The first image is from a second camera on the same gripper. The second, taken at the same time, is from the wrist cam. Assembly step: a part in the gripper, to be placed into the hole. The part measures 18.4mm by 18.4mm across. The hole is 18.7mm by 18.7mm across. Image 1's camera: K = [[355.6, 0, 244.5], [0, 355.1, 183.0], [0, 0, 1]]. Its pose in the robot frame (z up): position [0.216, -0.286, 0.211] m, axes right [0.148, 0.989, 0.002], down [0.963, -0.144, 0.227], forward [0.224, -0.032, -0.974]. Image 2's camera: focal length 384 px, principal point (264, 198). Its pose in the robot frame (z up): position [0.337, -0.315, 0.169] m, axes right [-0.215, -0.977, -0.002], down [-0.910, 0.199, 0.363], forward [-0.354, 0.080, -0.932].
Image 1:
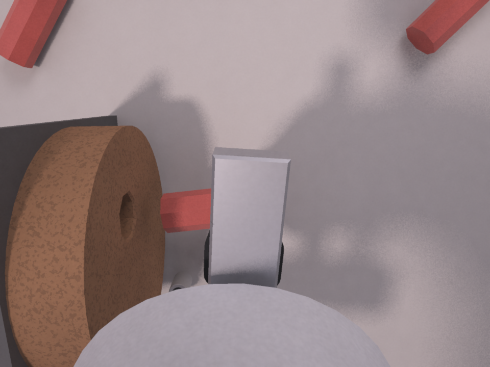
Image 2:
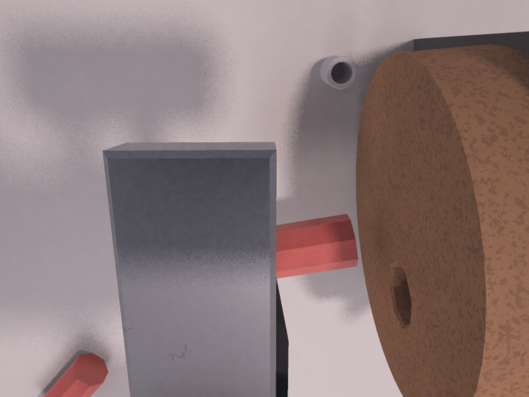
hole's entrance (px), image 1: (128, 216)
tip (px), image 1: (165, 213)
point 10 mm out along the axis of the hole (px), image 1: (152, 215)
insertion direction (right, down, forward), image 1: [-1.00, 0.02, 0.00]
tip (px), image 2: (351, 239)
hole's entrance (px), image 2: (399, 293)
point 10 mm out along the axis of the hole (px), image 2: (368, 296)
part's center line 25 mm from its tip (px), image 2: (286, 250)
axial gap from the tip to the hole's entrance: 0.0098 m
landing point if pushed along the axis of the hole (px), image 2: (378, 237)
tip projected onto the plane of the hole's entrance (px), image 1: (145, 213)
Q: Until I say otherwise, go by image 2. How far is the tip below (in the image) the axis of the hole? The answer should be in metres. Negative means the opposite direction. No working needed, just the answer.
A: -0.0194
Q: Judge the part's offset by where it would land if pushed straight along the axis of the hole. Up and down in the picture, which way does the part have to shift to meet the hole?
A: Down
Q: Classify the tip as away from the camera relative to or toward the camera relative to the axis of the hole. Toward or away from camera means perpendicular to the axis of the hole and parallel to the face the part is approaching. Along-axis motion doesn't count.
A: away
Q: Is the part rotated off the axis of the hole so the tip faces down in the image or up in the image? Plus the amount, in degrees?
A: up, 4.6°
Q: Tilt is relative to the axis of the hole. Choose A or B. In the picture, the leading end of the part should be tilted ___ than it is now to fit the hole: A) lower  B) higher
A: A
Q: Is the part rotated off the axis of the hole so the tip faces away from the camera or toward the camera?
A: toward
